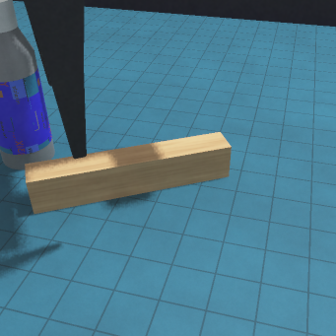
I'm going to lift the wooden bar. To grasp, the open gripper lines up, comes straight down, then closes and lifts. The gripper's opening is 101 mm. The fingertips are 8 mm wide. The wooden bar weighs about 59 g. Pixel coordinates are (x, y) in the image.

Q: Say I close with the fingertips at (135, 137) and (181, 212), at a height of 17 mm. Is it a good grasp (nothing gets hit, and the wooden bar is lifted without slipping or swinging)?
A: Yes.
